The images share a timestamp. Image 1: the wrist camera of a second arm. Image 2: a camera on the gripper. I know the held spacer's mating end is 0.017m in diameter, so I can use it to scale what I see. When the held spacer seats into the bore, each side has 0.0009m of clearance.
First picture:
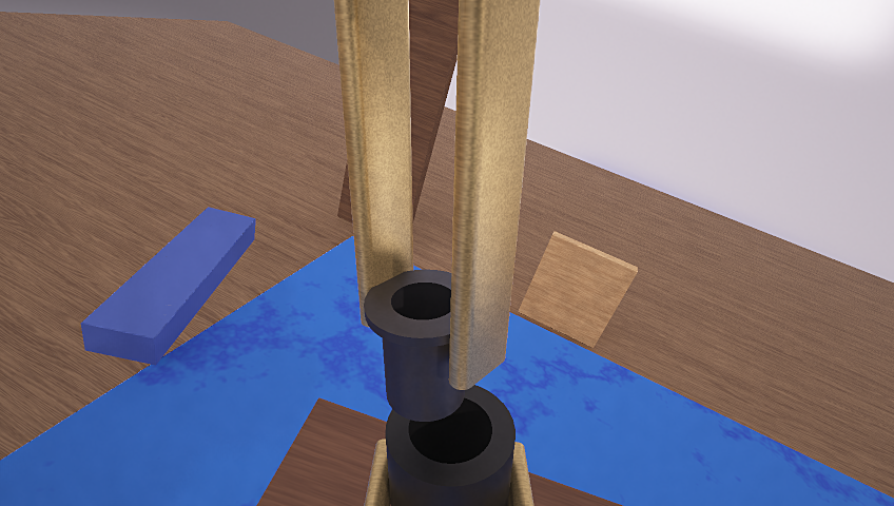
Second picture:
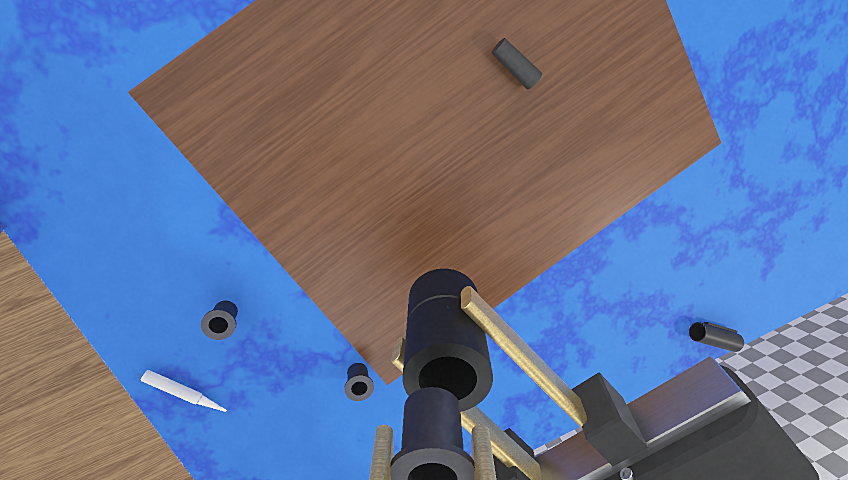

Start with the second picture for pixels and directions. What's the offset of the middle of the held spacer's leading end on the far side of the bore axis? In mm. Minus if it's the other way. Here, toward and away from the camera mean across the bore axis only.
2

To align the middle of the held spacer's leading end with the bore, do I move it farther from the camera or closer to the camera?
closer

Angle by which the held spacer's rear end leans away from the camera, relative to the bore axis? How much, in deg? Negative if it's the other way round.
0

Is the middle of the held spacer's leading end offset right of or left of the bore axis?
left
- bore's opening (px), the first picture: [450, 427]
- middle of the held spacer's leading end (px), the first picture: [425, 390]
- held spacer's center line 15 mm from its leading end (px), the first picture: [424, 335]
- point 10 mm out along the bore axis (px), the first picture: [450, 394]
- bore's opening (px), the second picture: [447, 379]
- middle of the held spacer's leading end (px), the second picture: [432, 408]
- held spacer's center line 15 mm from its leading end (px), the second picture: [432, 451]
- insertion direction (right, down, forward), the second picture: [0.01, -0.42, 0.91]
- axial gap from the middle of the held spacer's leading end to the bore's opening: 9 mm
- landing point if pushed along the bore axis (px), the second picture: [431, 386]
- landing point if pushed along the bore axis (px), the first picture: [426, 421]
